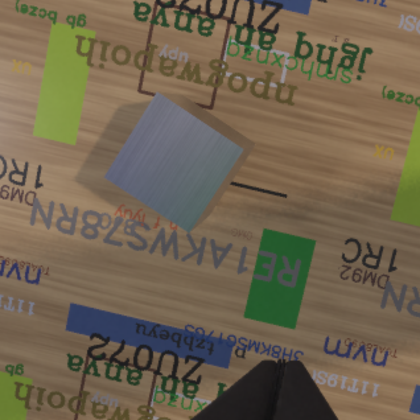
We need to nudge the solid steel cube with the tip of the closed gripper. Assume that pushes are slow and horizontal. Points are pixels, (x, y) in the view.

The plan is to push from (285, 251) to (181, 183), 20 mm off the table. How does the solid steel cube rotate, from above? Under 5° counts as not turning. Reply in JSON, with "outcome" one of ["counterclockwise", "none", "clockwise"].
{"outcome": "clockwise"}
